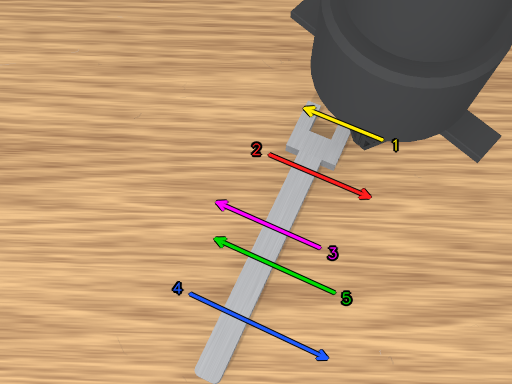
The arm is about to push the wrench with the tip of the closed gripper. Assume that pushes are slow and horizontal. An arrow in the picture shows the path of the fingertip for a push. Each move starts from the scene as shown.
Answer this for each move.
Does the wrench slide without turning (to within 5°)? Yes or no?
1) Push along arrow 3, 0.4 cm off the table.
No
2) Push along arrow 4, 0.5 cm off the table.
No
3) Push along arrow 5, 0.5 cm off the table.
No
